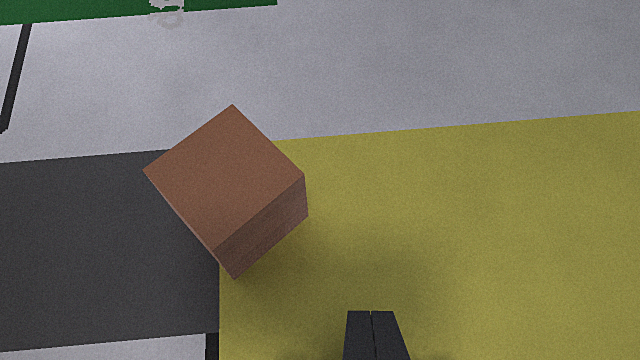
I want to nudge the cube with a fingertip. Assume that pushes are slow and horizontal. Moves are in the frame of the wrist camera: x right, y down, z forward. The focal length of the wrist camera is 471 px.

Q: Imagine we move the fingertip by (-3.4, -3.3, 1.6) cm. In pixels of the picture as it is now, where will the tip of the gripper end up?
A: (246, 214)

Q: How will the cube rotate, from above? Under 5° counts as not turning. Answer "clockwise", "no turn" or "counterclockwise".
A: no turn

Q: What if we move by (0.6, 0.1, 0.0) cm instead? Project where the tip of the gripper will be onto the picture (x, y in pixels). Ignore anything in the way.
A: (391, 348)

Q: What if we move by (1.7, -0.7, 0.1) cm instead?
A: (433, 316)
